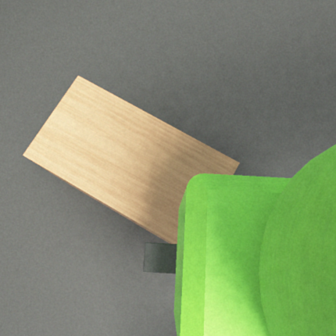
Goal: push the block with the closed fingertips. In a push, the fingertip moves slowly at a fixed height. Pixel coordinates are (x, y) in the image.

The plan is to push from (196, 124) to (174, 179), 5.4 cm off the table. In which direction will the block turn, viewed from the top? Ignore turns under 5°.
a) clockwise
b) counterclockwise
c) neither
a
